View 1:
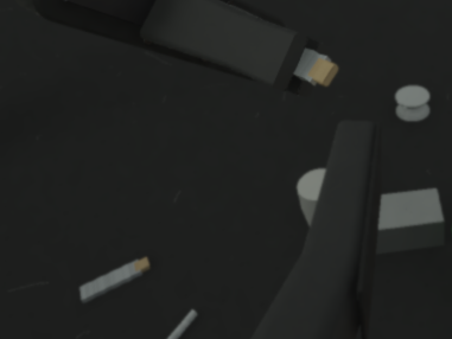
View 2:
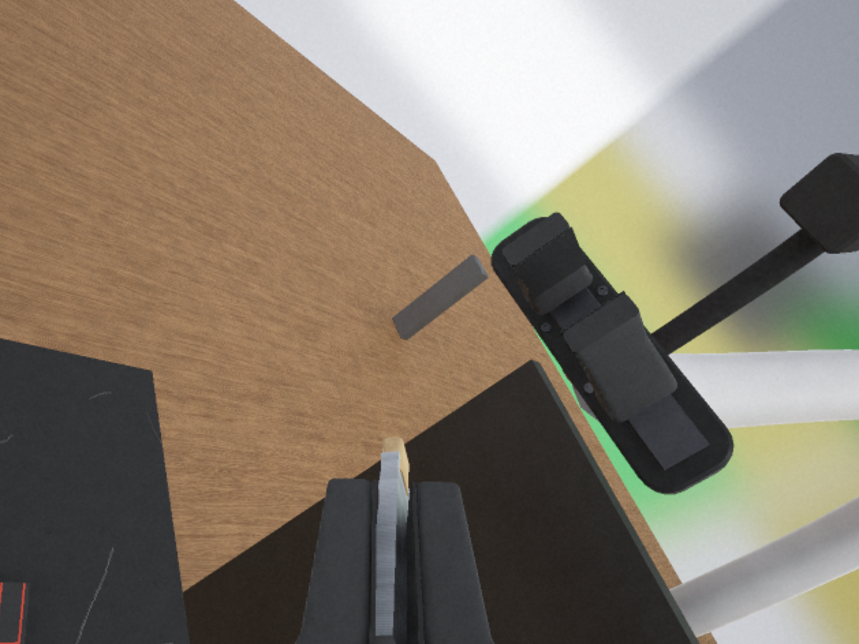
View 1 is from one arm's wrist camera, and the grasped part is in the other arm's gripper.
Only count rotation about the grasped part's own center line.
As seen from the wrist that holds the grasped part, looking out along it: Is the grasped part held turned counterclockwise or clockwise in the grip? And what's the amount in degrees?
Counterclockwise, 14°
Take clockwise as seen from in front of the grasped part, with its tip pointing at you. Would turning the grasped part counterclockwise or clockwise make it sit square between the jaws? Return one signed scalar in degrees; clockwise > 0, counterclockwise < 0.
-14
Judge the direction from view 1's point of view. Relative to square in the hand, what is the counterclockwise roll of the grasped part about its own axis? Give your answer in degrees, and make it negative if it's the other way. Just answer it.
-14
